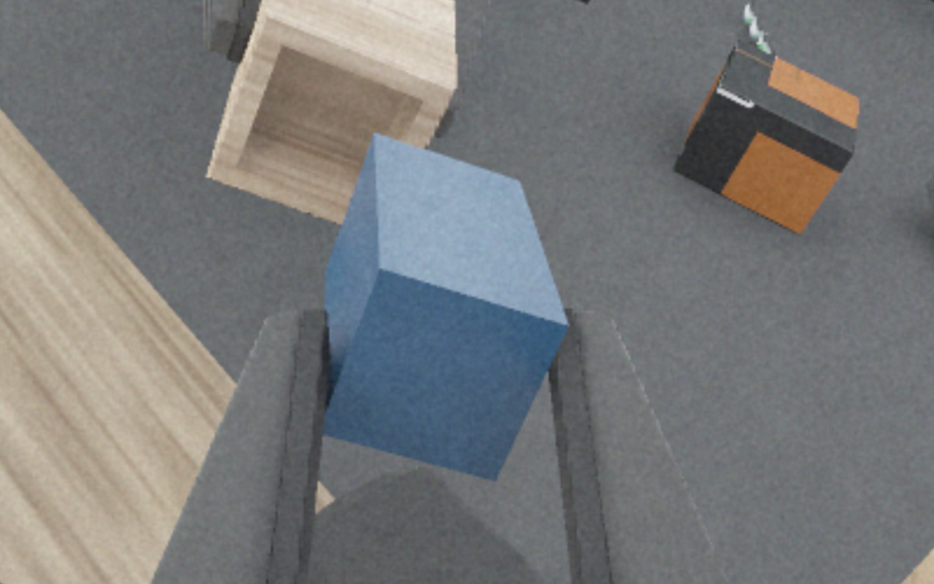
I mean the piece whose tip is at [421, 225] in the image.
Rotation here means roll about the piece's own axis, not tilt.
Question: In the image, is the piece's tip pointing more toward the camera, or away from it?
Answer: Away
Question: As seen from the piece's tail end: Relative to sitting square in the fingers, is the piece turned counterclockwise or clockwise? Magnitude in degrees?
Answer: 20.3° clockwise
